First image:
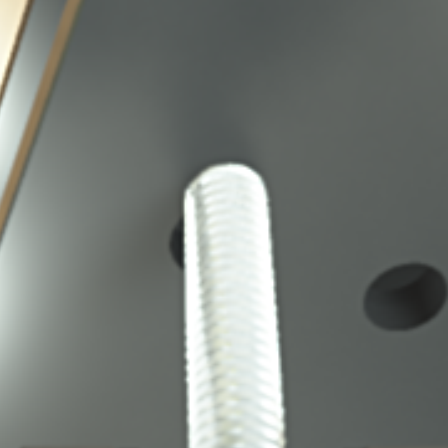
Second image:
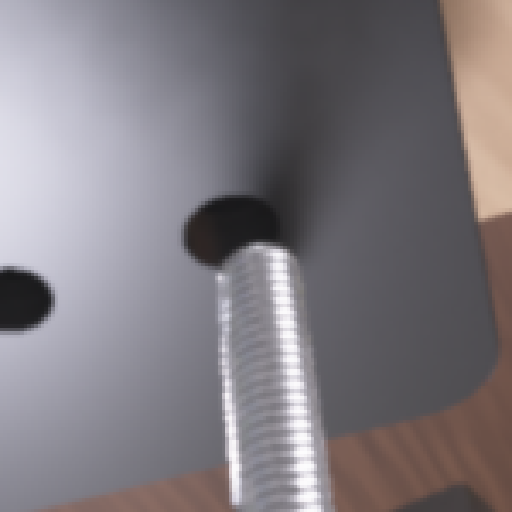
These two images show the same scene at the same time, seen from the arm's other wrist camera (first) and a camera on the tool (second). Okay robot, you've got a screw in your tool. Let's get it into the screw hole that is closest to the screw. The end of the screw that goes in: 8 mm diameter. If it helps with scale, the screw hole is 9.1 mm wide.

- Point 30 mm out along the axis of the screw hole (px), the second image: x=250, y=488
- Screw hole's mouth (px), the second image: x=230, y=232
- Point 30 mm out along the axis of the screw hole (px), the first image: x=242, y=438
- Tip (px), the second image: x=258, y=275
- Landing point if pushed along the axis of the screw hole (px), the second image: x=257, y=272
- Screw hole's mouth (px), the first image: x=213, y=242

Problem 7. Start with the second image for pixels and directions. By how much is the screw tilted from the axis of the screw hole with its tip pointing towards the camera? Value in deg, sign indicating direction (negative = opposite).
-6

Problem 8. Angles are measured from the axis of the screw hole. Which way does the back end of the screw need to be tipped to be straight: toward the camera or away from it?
The back end needs to be tipped away from the camera.

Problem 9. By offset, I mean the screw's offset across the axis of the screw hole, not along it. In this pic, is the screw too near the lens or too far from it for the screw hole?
Too far

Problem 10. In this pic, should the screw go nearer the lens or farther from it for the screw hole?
Nearer
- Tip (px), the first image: x=226, y=195
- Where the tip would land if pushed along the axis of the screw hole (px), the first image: x=225, y=192
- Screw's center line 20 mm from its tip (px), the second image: x=274, y=421
